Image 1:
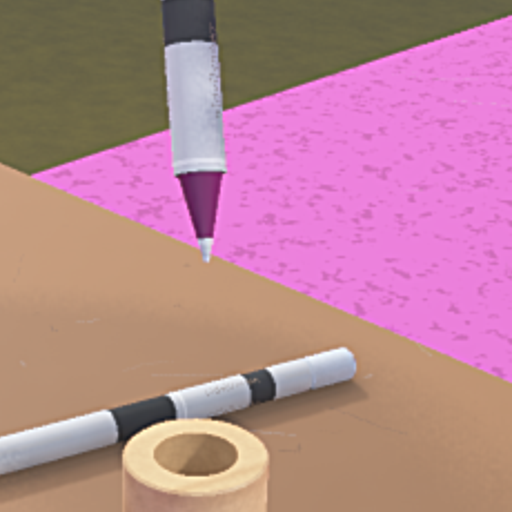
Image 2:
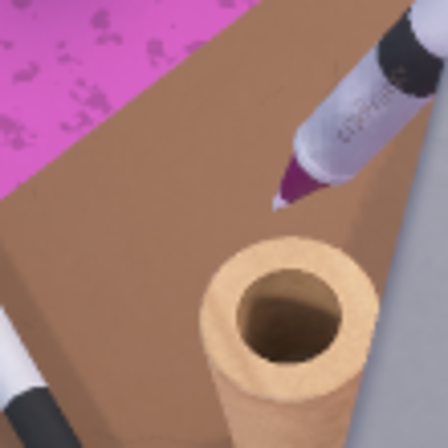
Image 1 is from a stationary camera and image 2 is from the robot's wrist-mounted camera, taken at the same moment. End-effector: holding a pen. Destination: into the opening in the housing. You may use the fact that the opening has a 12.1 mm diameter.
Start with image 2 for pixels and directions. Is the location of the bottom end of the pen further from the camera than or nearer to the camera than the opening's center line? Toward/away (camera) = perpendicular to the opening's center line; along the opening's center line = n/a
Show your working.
Image 2: leading end at (275, 206), opening at (288, 316)
Image 1: leading end at (206, 261), opening at (196, 454)
Let g be the gap along the axis, d the offset away from image 2's camera, and s the offset to the right in image 2
s ≈ 0.9 mm
In image 2 it looks 11.2 mm out along the axis: 0.41 g + 0.91 d = 11.2
In image 1 it looks 25.9 mm out along the axis: 0.85 g - 0.13 d + 0.5 s = 25.9
Solving: g = 29.8 mm, d = -1.1 mm
Answer: nearer

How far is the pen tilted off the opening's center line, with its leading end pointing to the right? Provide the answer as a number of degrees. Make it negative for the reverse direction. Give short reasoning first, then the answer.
Leading end at (275, 206)
30 mm back along its center line: (414, 59)
If it were straight, that would be at (246, 57)
The difference has a component of 166.5 px to the right
At about 10.97 px/mm, that's 166.5 / 10.97 = 15.2 mm
Its back end leans asin(15.2 / 30) = 30° that way, so its leading end points to the left
Answer: -30

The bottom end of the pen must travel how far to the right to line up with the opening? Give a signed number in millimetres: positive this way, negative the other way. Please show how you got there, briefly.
Leading end at (275, 206), opening at (288, 316)
Gap along the axis ≈ 29.6 mm
Pushed straight in, it lands at (298, 322)
Its miss has a component of 8.2 px to the right
Scale that way ≈ 8.8 px/mm
Offset = 8.2 / 8.8 = 0.9 mm
Answer: -0.9
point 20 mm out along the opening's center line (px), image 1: (199, 328)
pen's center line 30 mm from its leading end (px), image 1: (190, 41)
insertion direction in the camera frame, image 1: [-0.06, 0.90, 0.44]
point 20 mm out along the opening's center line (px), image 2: (272, 240)
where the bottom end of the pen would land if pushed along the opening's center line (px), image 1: (201, 450)
